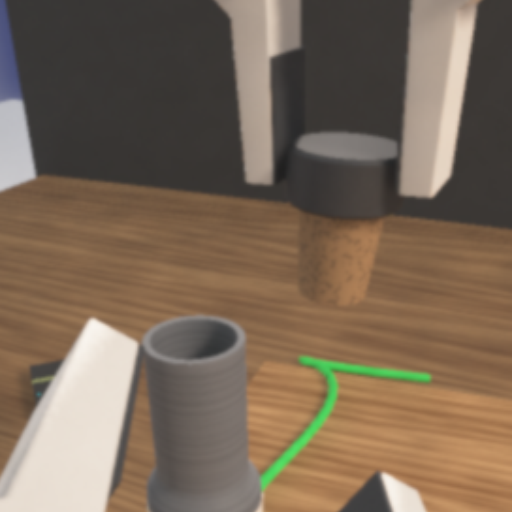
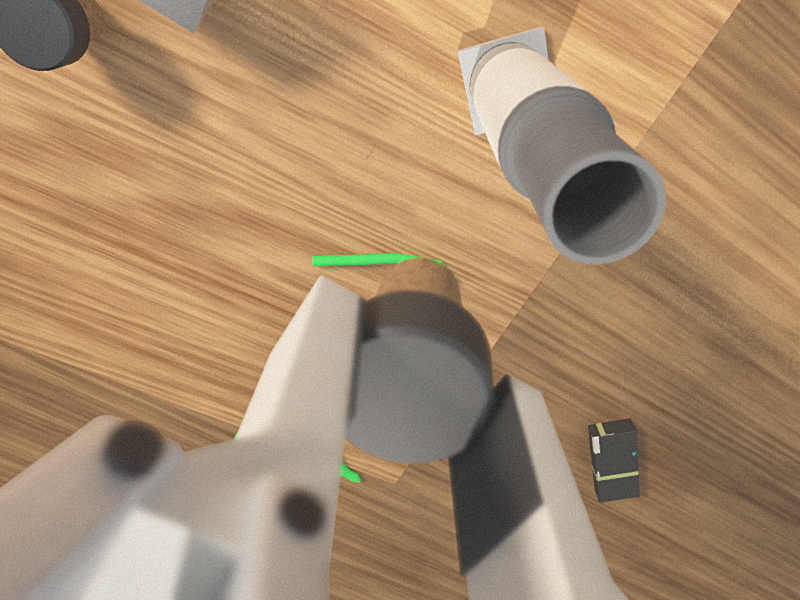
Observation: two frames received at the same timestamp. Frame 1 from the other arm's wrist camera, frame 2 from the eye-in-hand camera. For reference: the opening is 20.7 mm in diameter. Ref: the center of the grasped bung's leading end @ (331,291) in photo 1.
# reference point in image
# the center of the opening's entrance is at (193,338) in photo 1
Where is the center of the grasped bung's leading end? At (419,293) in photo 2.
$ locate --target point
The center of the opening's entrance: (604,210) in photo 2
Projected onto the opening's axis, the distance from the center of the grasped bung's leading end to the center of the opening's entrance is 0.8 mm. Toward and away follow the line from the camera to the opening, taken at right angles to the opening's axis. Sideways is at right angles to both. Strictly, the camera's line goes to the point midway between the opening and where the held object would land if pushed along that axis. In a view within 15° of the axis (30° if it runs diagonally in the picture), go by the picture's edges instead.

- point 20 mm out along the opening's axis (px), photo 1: (188,257)
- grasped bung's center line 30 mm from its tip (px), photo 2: (409,377)
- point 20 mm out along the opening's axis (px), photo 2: (637,254)
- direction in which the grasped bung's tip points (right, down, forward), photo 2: [0.09, -0.49, 0.87]
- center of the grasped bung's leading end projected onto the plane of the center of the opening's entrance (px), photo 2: (419,292)
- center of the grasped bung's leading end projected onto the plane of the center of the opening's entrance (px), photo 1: (331,294)

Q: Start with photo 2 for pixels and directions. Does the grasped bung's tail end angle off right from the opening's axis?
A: no

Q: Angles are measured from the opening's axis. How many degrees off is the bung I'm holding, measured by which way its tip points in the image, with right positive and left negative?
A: 4°

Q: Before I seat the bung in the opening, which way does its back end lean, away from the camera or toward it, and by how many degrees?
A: Toward the camera, by 2 degrees.

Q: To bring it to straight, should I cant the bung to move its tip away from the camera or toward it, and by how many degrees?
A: Tip toward the camera, 2°

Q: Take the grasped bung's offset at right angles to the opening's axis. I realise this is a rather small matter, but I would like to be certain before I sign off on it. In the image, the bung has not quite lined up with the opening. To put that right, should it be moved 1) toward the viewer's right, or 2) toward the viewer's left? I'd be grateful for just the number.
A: 1

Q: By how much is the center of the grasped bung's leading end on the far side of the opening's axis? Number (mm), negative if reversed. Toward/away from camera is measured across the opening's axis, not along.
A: 4.3

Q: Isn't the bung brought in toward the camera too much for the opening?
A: No
